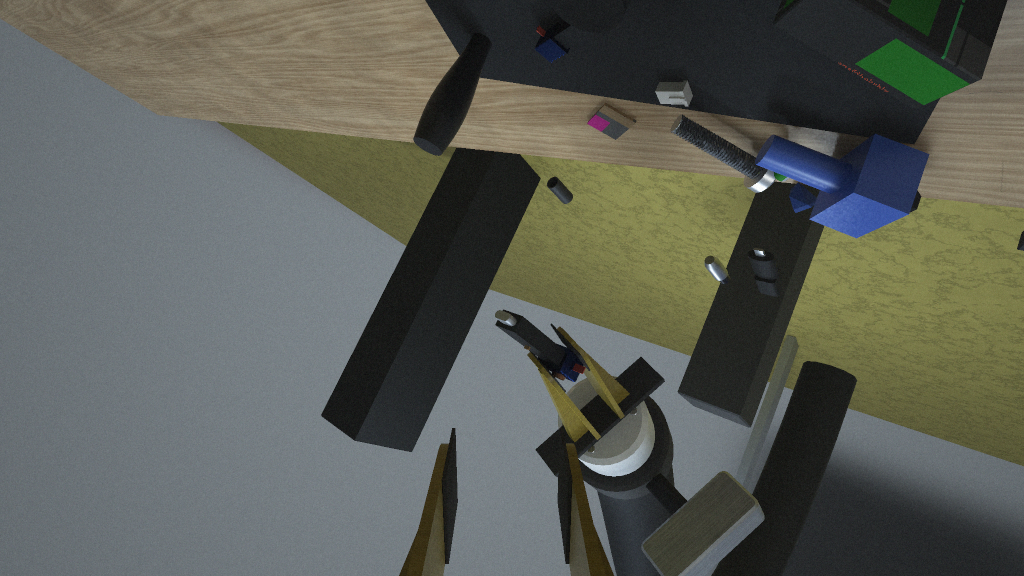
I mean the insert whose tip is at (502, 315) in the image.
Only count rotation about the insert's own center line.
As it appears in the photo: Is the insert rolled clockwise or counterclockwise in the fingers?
counterclockwise
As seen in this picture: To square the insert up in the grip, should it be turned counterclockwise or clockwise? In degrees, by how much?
22 degrees clockwise
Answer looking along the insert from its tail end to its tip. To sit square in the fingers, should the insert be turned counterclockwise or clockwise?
counterclockwise
